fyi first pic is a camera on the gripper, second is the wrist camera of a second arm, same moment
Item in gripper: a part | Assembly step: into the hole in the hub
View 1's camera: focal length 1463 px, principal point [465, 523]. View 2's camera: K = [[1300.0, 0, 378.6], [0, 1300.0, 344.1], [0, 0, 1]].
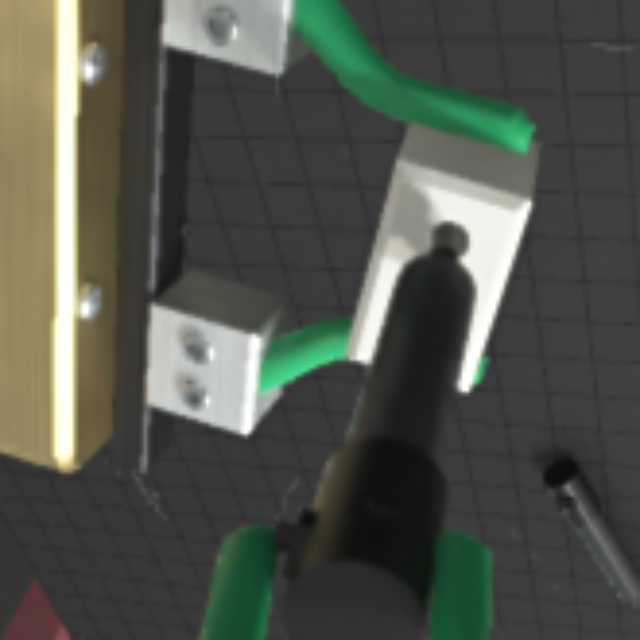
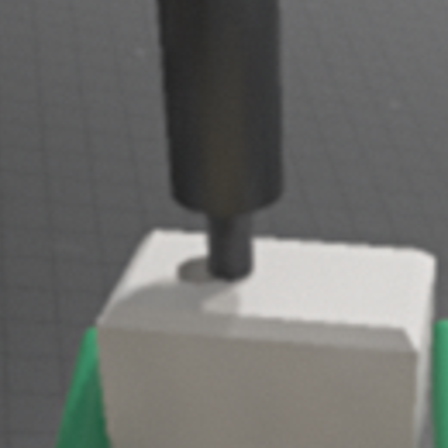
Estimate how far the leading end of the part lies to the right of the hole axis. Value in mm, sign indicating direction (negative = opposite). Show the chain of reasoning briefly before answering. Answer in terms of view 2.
Tip at [231, 270], hole at [201, 269]
Gap along the axis ≈ 0.1 mm
Pushed straight in, it lands at [231, 271]
Its miss has a component of 29.9 px to the right
Scale that way ≈ 10.57 px/mm
Offset = 29.9 / 10.57 = 2.8 mm
Answer: 2.8
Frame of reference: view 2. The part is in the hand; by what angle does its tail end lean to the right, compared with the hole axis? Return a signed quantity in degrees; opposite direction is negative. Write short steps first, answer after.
Tip at [231, 270]
20 mm back along its center line: [221, 69]
If it were straight, that would be at [221, 69]
The difference has a component of 0.0 px to the left
At about 11.6 px/mm, that's 0.0 / 11.6 = 0.0 mm
Its tail end leans asin(0.0 / 20) = 0° that way
Answer: 0
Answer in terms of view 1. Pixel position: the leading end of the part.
[443, 261]
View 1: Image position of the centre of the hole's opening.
[449, 240]
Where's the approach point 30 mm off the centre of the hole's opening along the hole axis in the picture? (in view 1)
[419, 360]
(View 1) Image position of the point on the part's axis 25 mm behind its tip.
[418, 360]
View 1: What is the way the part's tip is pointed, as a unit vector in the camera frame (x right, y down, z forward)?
[0.10, -0.59, 0.80]
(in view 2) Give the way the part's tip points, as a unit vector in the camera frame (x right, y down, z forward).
[-0.02, 0.84, 0.54]
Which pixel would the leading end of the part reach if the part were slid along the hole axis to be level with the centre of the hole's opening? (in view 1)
[443, 260]
